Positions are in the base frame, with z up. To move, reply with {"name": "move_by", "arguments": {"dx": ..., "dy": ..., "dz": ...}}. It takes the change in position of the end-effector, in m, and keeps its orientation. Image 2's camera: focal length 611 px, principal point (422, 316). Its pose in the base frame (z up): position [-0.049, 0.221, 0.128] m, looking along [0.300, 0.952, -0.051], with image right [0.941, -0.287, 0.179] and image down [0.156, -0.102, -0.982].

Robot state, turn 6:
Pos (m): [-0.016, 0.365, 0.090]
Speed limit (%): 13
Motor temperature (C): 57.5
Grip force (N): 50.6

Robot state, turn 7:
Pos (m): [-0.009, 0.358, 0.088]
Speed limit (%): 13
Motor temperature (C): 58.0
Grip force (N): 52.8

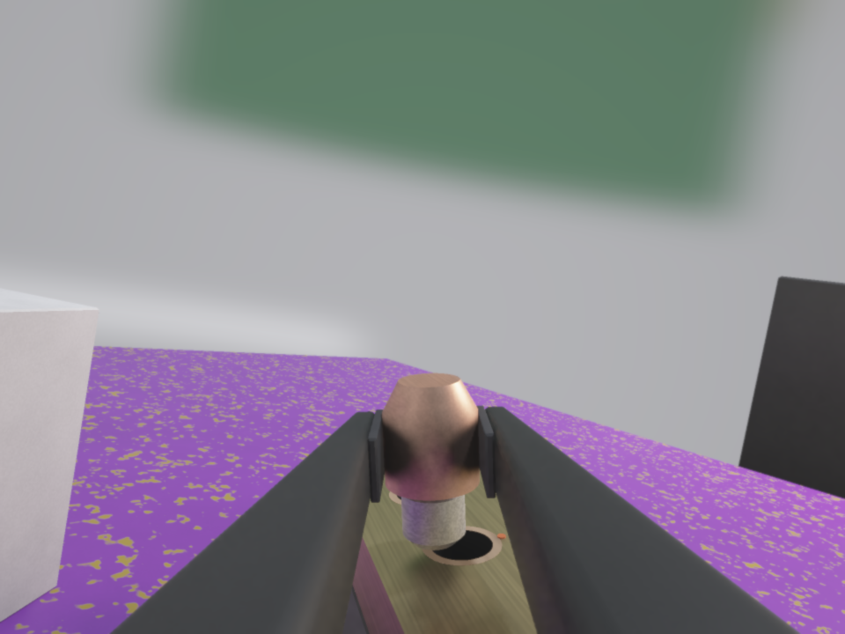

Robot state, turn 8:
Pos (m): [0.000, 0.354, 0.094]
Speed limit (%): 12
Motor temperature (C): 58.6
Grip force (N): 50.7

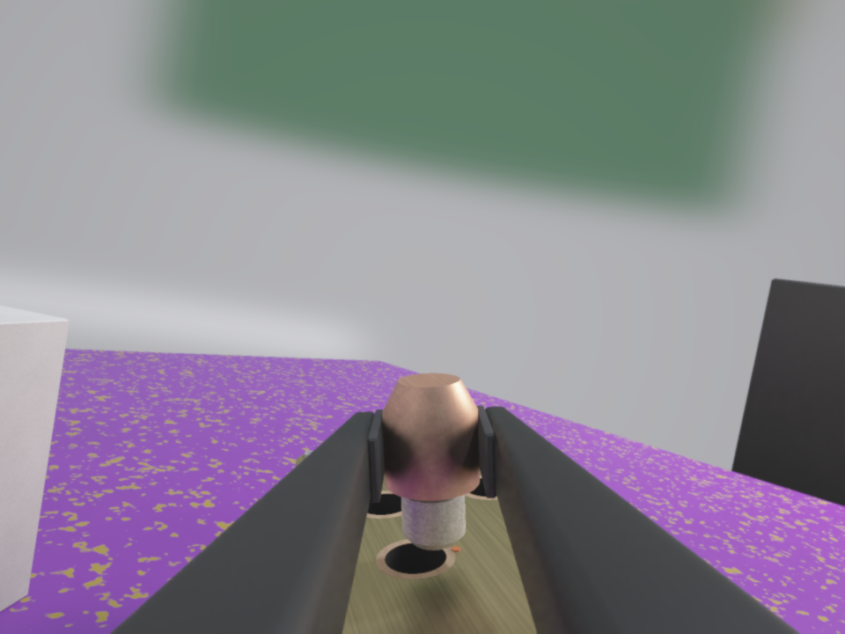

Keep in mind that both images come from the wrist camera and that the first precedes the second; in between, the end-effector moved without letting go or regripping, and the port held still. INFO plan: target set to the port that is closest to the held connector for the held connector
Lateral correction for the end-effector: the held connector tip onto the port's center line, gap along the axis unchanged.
{"name": "move_by", "arguments": {"dx": -0.003, "dy": 0.005, "dz": -0.001}}
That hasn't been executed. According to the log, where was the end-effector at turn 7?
[-0.009, 0.358, 0.088]
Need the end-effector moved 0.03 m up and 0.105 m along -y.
{"name": "move_by", "arguments": {"dx": 0.000, "dy": -0.105, "dz": 0.030}}
